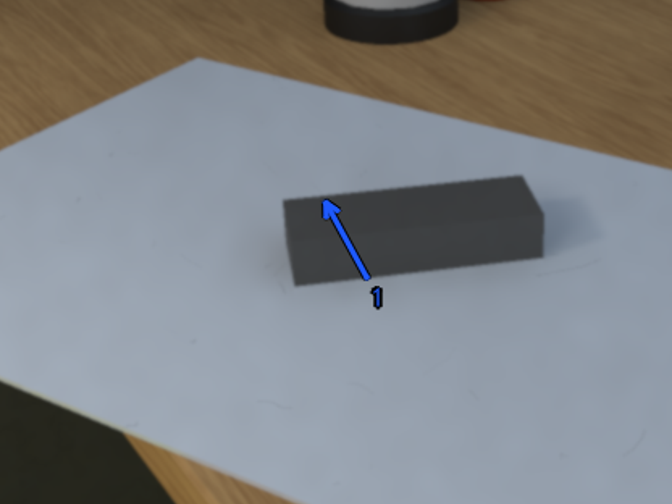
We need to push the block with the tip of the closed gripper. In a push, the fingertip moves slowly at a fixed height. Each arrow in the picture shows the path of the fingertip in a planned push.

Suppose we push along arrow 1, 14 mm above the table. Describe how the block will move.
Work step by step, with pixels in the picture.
The push goes from (367, 277) to (325, 202).
In the picture, it goes mostly up.
The center of mass is at (412, 228). Projected to the push's height, it's at (412, 223).
The push's line passes left of the center of mass.
Pushing up, left of the center of mass, turns it clockwise.
Answer: It slides, and turns clockwise by about 50° (seen from above).
